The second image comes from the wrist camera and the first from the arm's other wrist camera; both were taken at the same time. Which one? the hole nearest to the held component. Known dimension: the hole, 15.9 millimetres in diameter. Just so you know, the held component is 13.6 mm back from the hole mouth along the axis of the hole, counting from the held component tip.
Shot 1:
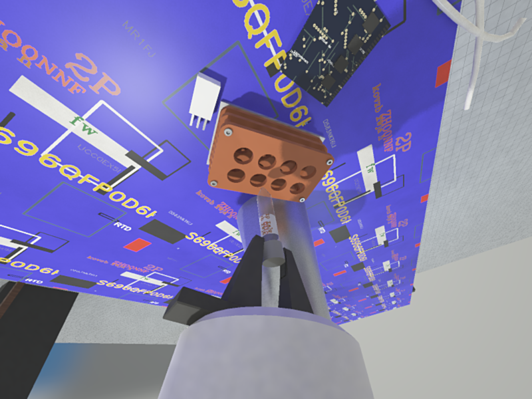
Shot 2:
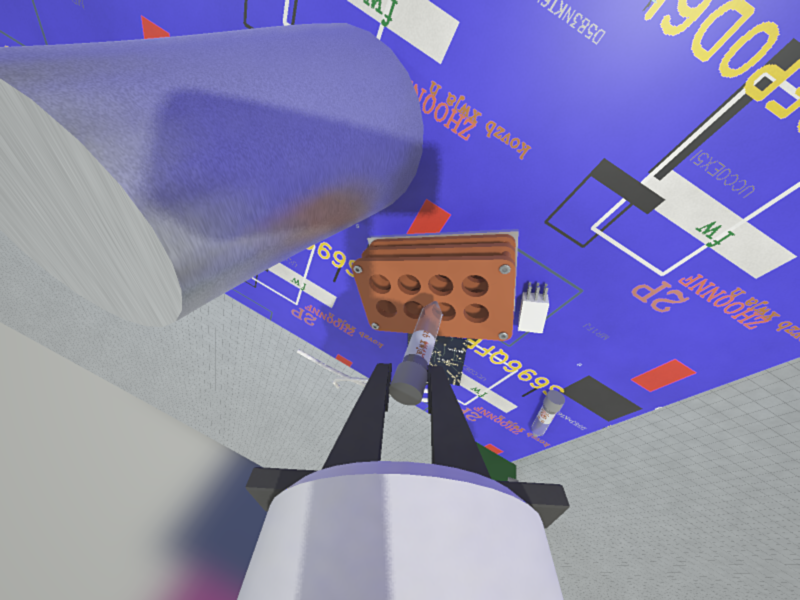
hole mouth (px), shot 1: (258, 180)
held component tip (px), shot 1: (262, 188)
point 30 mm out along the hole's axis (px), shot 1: (263, 204)
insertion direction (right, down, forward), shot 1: [-0.17, -0.71, 0.68]
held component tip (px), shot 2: (435, 302)
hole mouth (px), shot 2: (440, 285)
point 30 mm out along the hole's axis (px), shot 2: (429, 316)
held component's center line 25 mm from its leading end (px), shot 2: (426, 330)
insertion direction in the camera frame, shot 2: [0.30, -0.58, 0.76]
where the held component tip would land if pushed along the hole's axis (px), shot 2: (440, 289)
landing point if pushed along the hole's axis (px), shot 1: (260, 178)
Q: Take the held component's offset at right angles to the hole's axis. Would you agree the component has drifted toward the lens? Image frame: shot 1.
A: Yes
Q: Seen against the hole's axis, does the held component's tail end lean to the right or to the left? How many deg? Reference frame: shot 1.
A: 3° left
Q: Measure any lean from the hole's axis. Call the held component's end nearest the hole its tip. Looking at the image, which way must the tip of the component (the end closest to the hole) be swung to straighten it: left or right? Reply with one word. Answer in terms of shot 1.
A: left
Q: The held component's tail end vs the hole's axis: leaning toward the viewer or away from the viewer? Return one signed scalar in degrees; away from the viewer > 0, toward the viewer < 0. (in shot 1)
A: 1
